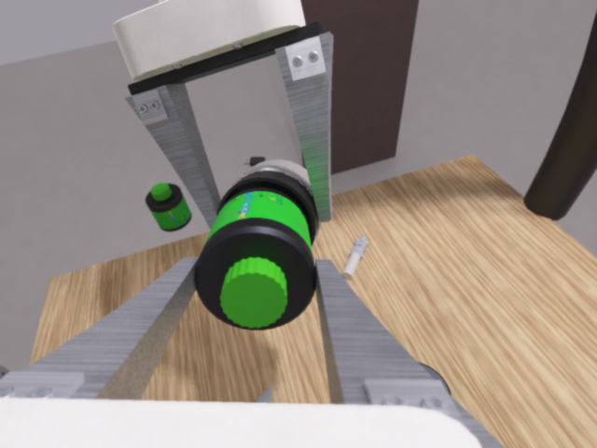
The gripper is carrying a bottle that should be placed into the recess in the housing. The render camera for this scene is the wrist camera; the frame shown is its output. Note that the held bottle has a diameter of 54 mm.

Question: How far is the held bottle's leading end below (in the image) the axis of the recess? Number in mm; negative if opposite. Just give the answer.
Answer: 0
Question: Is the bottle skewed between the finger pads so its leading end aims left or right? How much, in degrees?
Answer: 2° left
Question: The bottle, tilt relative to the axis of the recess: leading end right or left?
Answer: left
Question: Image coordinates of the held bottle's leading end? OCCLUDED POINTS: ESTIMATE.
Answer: [261, 230]
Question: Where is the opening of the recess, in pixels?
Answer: [264, 226]
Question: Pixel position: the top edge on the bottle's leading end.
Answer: [260, 190]
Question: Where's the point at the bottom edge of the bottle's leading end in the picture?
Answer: [262, 267]
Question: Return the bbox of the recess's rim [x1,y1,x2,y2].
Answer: [220, 181, 311, 268]
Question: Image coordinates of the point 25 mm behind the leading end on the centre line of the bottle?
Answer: [259, 250]
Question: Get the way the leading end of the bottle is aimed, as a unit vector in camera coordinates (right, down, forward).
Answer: [-0.02, -0.38, 0.93]
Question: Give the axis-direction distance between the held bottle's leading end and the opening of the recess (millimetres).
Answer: 6
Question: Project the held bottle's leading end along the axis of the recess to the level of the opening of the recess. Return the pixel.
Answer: [264, 226]
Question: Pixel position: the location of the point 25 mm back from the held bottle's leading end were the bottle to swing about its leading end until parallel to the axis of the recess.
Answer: [248, 250]
